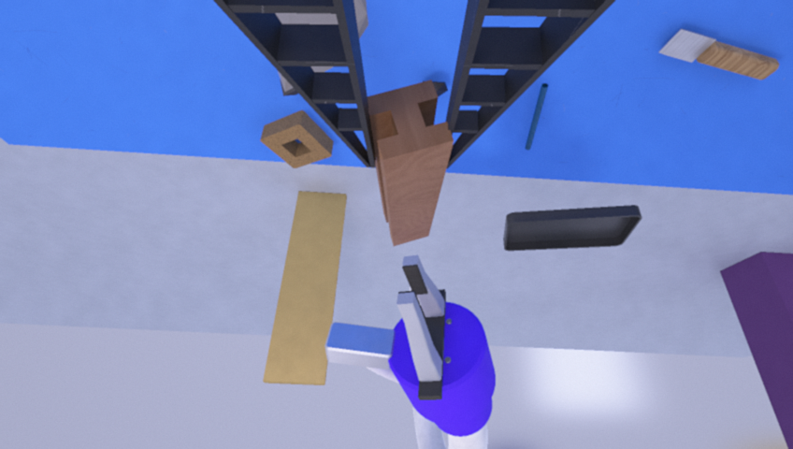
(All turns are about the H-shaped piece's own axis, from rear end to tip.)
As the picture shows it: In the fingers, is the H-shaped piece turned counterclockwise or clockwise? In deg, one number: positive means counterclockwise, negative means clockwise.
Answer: 18

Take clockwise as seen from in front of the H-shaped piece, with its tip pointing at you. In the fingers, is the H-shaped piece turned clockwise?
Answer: Yes

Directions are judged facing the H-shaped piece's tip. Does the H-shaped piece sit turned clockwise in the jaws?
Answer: Yes

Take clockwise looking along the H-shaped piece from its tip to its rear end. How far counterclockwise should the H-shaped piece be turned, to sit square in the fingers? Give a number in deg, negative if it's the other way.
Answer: 18
